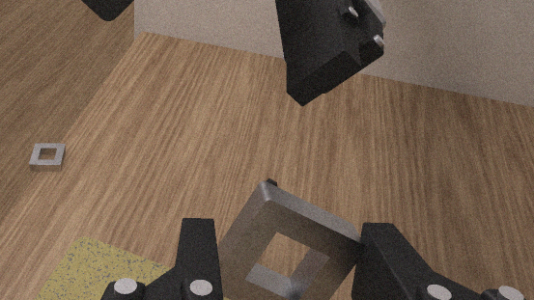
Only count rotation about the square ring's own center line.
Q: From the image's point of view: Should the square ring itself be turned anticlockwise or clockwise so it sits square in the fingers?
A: Anticlockwise
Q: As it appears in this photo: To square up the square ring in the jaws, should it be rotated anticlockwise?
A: Yes
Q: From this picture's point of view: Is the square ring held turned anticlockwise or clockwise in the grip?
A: Clockwise
